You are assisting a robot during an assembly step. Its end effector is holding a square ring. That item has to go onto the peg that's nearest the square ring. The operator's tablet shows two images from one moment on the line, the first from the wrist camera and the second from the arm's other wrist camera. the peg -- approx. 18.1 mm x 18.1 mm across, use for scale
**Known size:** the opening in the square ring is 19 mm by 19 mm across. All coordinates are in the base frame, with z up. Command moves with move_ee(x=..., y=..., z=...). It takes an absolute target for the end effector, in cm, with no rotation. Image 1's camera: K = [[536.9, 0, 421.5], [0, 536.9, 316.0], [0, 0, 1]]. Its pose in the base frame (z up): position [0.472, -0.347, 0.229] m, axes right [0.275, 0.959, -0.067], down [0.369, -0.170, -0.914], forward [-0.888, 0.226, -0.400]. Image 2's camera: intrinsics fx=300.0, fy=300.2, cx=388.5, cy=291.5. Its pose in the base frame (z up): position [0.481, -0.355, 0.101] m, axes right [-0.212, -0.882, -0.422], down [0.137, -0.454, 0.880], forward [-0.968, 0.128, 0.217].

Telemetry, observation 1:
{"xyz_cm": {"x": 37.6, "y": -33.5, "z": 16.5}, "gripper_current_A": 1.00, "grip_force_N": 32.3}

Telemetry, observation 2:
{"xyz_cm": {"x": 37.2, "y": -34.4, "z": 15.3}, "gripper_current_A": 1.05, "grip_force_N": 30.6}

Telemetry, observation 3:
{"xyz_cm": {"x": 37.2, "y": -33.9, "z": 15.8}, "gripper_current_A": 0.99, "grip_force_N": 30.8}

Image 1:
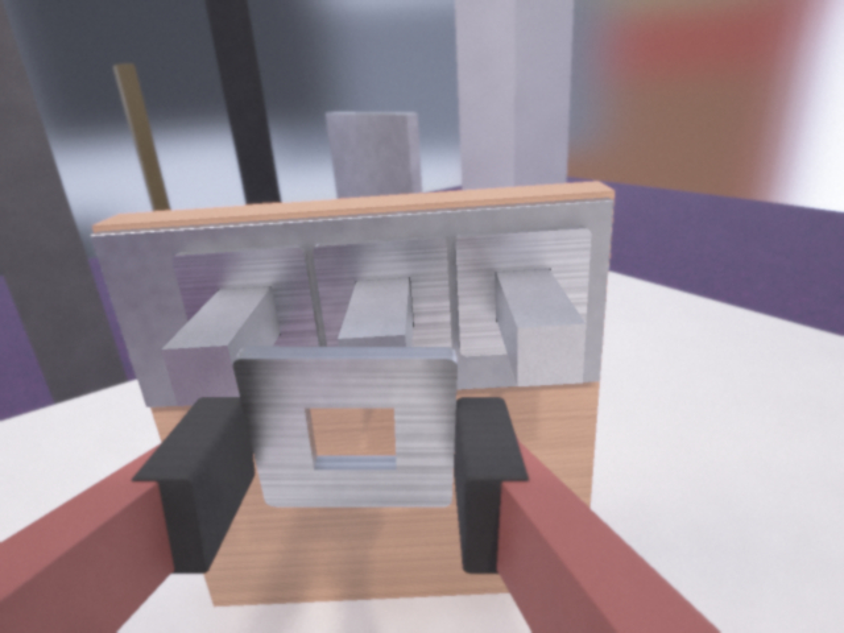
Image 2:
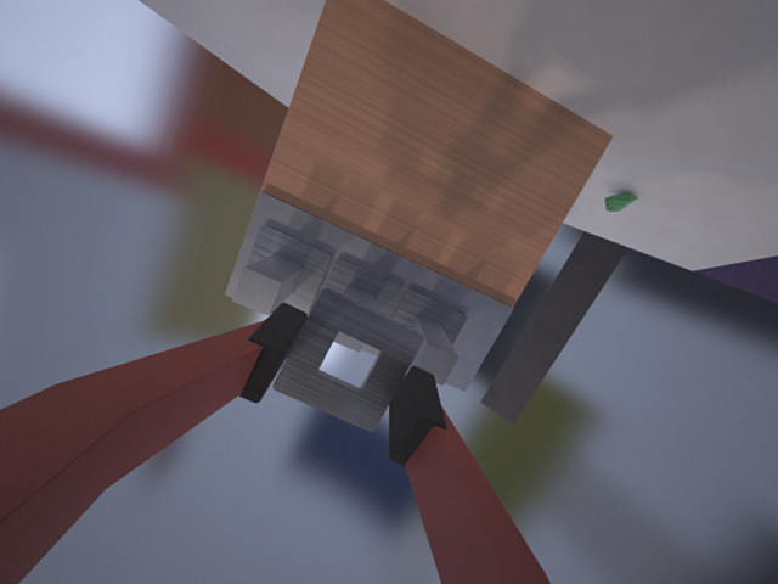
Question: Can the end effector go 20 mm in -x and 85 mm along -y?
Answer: move_ee(x=35.2, y=-42.4, z=15.8)
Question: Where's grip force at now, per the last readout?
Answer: 30.8 N
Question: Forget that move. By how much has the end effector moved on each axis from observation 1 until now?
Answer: {"x": -0.4, "y": -0.4, "z": -0.7}
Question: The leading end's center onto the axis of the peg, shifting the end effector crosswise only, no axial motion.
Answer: move_ee(x=37.3, y=-33.7, z=15.8)
